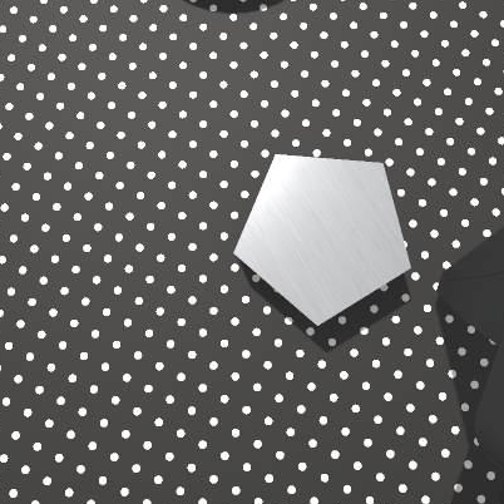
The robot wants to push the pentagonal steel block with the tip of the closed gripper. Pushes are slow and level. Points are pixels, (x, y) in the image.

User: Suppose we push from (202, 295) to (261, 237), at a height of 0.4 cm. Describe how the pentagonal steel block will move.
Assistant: It slides, and turns clockwise by about 20° (seen from above).
